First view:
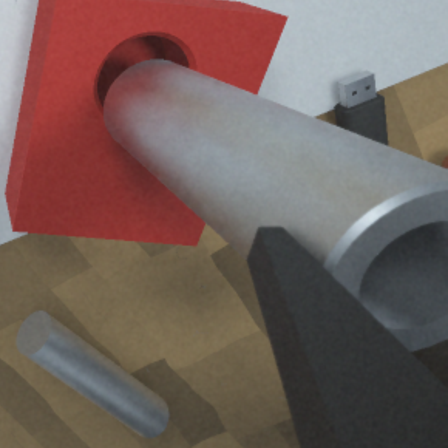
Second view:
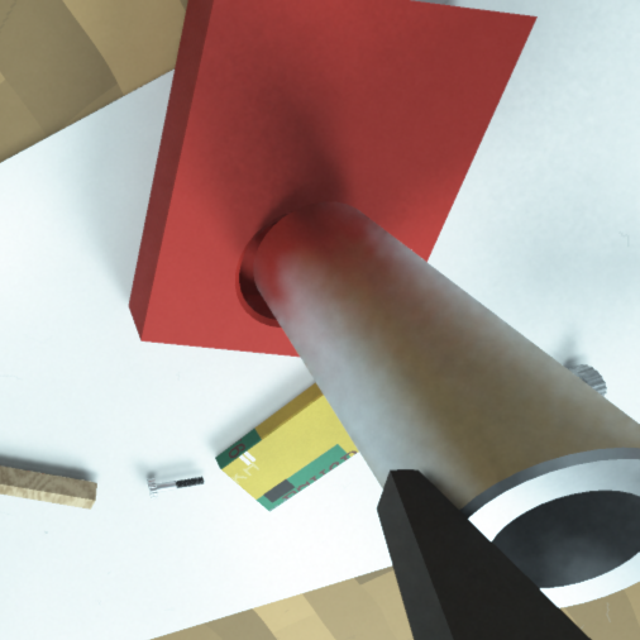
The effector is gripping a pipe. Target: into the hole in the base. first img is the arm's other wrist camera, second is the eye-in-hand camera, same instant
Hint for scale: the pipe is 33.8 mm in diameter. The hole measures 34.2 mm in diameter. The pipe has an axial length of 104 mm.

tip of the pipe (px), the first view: (149, 106)
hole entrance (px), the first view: (145, 83)
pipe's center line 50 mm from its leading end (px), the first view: (229, 156)
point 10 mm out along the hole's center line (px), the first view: (155, 92)
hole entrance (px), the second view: (297, 271)
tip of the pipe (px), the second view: (313, 259)
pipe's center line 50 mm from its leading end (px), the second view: (392, 347)
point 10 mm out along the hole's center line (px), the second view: (310, 282)
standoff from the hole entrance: 8.1 mm
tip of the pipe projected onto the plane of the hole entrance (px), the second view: (302, 252)
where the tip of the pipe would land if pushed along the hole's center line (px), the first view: (141, 98)

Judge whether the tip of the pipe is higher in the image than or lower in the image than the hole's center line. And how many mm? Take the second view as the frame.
higher, 6.0 mm

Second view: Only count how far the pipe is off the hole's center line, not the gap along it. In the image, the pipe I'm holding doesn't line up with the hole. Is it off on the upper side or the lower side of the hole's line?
upper

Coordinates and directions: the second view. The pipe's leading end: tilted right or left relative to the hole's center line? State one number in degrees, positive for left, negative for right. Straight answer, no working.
-3

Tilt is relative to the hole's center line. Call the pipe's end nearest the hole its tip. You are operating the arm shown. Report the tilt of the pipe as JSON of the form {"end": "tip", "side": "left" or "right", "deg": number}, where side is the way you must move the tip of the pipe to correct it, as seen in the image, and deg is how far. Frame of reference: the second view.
{"end": "tip", "side": "left", "deg": 3}

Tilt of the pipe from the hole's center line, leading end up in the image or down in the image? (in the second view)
up

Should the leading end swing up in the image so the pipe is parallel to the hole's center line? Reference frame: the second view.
no
